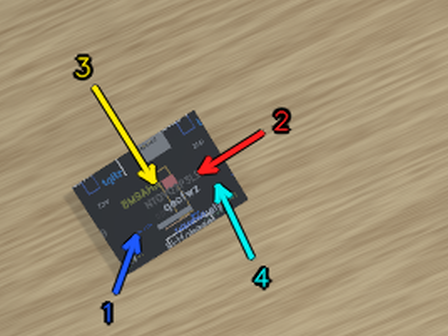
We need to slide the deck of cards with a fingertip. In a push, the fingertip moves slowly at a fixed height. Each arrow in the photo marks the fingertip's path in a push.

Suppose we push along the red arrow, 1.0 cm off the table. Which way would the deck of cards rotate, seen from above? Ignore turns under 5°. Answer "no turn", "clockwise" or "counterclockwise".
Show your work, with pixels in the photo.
The push goes from (261, 133) to (201, 171).
In the photo, it goes mostly left.
The center of mass is at (162, 194).
The push's line passes through the center of mass.
Pushing left, through the center of mass, slides it with almost no turn.
Answer: no turn
